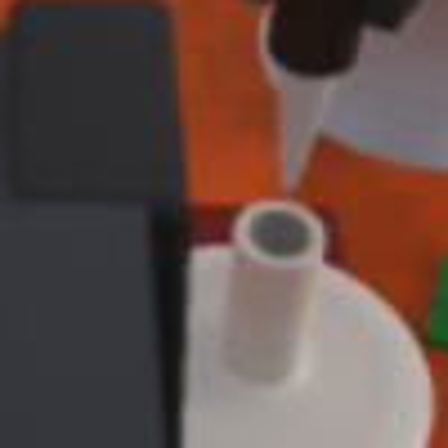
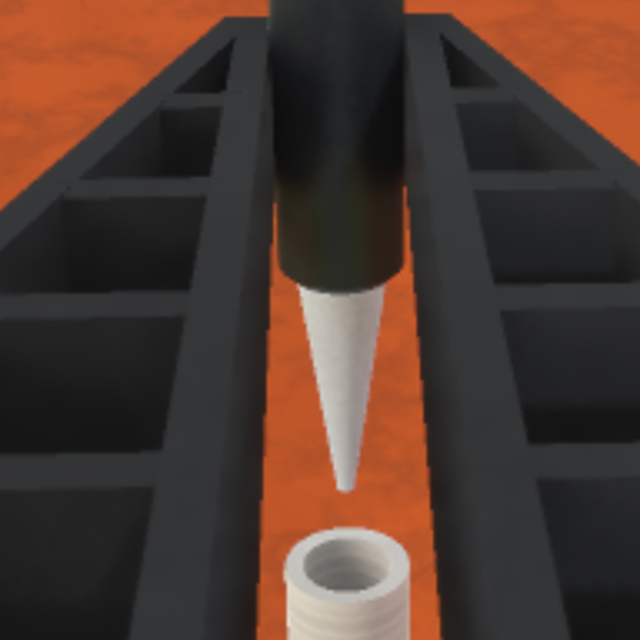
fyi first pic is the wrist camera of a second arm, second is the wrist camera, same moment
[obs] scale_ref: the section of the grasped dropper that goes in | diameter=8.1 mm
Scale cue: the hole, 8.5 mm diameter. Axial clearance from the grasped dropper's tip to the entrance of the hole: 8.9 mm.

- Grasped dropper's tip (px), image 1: [288, 186]
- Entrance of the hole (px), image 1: [280, 233]
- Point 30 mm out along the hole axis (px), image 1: [308, 63]
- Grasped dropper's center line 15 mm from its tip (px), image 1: [302, 100]
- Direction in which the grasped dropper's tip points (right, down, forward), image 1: [-0.03, 0.79, 0.61]
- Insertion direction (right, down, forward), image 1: [-0.03, 0.79, 0.61]
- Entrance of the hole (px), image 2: [347, 564]
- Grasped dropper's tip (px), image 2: [345, 486]
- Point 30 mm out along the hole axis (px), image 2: [342, 286]
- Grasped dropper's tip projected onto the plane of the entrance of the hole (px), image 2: [347, 563]
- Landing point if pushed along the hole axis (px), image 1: [280, 233]
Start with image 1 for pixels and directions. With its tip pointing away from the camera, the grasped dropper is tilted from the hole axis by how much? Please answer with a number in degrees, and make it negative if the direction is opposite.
0
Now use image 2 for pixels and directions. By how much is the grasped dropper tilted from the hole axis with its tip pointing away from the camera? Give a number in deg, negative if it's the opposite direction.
0
